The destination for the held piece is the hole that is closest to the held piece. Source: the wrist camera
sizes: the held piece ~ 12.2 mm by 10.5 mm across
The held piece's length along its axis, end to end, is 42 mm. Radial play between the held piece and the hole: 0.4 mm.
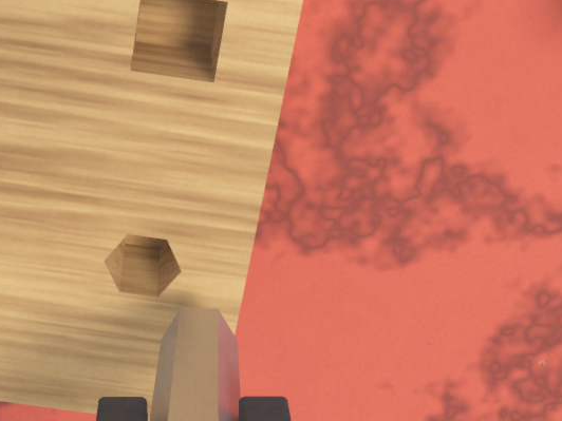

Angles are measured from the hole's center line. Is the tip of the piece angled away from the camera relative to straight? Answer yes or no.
yes
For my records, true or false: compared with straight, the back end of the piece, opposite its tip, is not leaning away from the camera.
True
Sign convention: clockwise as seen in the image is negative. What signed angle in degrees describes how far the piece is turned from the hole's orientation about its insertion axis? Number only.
10
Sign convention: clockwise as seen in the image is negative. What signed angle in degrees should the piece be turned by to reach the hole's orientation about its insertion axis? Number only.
-10
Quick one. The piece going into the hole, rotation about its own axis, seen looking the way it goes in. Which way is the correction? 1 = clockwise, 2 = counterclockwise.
1
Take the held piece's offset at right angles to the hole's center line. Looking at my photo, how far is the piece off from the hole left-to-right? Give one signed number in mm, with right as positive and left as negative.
+9.5 mm
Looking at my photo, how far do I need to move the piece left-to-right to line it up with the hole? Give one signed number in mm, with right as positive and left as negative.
-9.5 mm
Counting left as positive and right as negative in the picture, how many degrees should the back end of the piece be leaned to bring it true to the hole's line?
-3°
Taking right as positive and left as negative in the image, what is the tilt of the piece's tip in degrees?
3°
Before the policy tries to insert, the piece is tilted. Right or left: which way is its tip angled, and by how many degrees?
Right, 3 degrees
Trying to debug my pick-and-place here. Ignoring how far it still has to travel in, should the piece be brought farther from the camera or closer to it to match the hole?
Closer
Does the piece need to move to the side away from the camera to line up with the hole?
No
